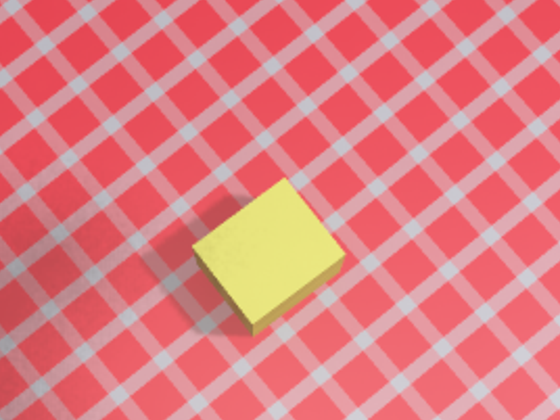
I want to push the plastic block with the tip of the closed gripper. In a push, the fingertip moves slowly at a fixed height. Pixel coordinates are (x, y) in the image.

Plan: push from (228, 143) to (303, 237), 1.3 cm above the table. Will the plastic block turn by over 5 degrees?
Yes
